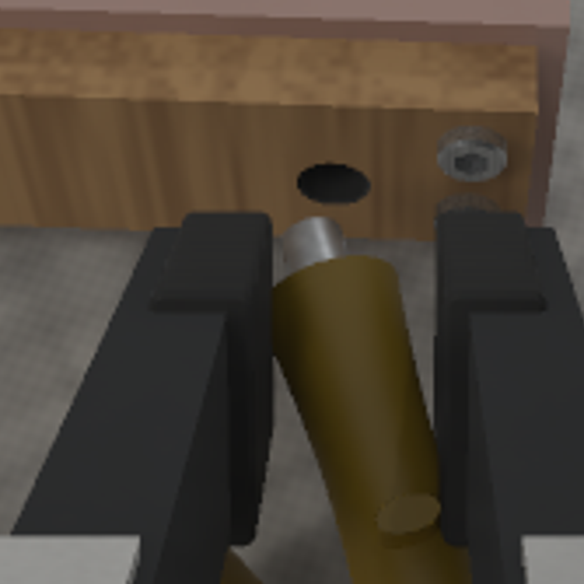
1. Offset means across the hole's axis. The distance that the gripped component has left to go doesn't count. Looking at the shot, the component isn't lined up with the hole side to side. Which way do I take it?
Right
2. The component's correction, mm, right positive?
1.8 mm
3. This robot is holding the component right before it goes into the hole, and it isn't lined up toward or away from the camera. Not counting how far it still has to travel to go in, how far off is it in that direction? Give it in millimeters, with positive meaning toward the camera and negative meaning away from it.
+4.2 mm
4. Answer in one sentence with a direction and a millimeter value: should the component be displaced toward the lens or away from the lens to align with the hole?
It should be displaced 4.2 mm away from the lens.
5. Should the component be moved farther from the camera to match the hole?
Yes
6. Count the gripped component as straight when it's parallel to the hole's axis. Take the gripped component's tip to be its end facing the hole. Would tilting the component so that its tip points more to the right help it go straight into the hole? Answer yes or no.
yes
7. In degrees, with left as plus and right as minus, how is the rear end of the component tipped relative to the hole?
-19°
